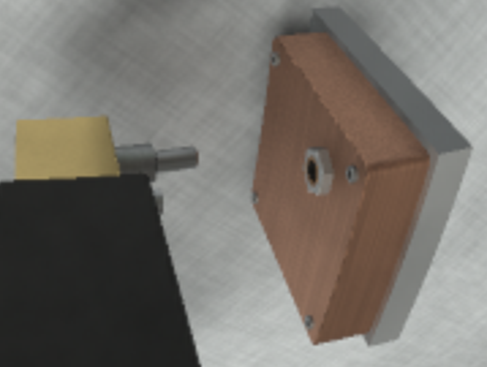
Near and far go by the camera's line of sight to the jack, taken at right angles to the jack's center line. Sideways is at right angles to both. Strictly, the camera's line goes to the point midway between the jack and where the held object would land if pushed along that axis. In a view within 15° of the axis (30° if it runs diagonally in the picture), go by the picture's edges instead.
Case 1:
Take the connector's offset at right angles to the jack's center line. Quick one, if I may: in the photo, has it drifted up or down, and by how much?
Up, 7 mm
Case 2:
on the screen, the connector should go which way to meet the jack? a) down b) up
a
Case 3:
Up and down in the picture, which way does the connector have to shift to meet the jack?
Down
